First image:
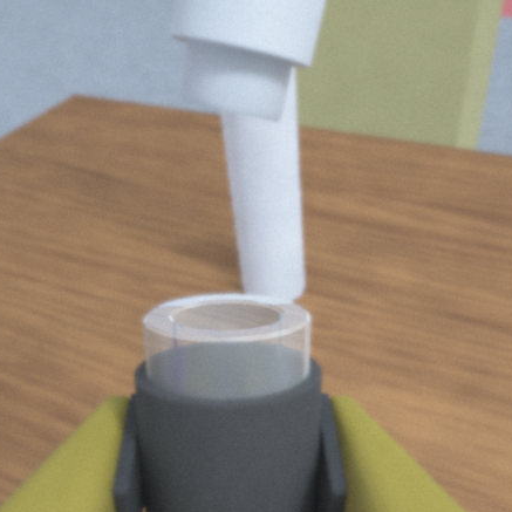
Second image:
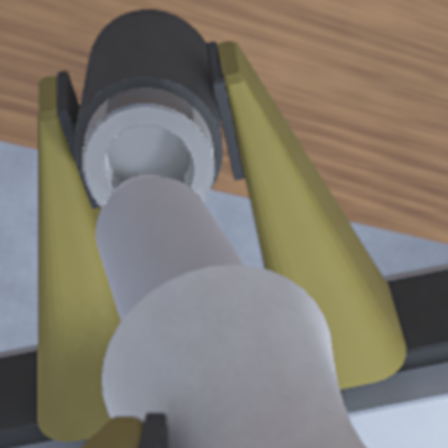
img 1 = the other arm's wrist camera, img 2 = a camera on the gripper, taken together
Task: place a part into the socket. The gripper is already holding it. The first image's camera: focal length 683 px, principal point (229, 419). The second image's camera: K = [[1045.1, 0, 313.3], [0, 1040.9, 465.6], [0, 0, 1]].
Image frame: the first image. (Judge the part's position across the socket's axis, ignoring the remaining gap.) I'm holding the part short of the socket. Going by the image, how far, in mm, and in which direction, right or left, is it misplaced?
0.7 mm, right
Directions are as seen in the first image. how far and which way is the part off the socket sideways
0.7 mm right
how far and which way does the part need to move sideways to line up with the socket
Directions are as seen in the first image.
0.7 mm left
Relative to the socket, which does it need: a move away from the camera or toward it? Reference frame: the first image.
toward
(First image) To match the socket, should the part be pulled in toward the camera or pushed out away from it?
Pulled in
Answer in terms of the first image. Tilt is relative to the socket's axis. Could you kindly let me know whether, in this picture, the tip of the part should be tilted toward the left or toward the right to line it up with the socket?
The tip should be tilted toward the right.
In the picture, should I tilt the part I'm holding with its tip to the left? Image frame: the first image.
No
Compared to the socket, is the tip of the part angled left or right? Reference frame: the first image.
Left.
